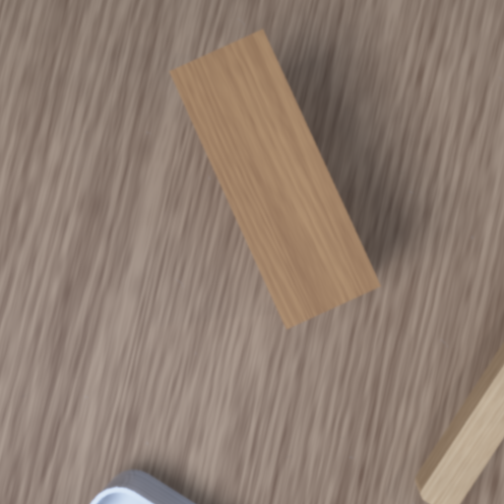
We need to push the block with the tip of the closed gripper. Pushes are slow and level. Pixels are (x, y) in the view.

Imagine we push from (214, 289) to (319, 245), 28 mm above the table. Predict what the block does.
It slides, and turns counterclockwise by about 25° (seen from above).
